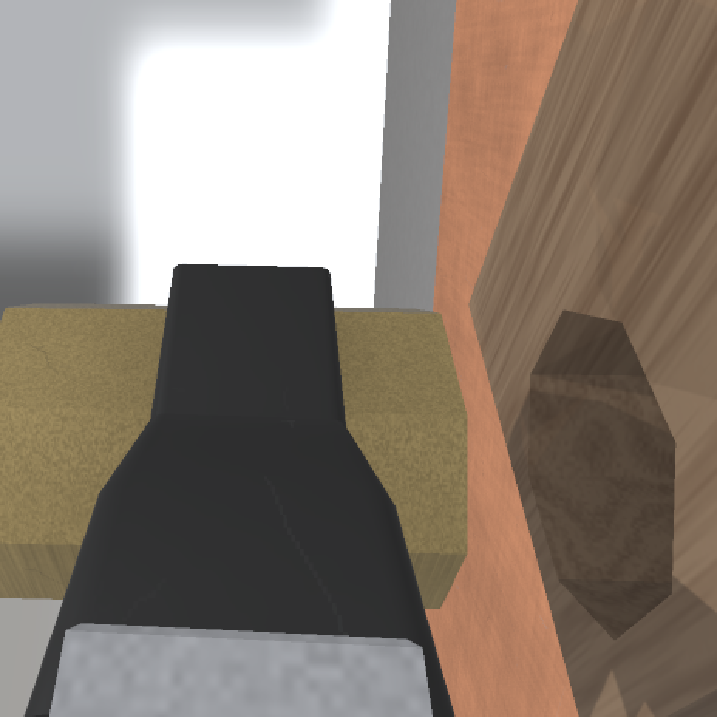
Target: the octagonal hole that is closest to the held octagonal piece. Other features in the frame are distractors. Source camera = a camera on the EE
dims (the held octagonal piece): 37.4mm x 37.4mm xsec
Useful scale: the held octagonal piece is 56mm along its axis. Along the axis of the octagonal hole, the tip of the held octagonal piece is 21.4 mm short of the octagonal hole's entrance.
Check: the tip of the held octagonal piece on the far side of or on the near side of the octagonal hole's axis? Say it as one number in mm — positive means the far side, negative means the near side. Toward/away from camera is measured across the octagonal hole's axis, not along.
+0.7

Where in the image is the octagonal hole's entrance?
(587, 462)

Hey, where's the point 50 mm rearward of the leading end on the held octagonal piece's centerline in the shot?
(65, 439)

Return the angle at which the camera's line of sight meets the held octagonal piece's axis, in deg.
76 degrees

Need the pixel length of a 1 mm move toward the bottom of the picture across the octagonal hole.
7.7

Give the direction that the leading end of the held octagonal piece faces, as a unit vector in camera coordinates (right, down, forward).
[1.00, 0.01, -0.03]

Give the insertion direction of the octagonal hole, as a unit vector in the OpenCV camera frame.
[1.00, 0.01, -0.03]
